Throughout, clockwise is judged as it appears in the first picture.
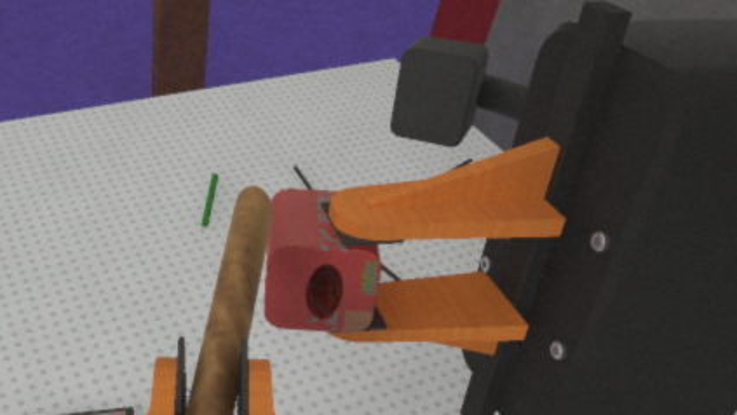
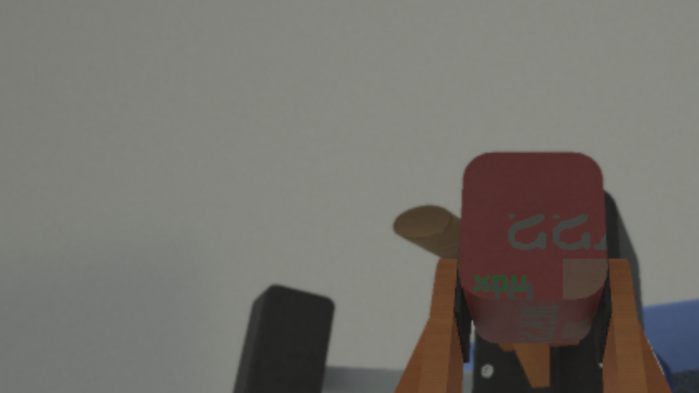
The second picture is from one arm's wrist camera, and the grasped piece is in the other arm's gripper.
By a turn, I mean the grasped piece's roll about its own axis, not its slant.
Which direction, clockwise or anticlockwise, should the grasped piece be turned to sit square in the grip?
Clockwise

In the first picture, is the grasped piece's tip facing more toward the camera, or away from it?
Away

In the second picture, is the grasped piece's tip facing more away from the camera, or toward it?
Toward
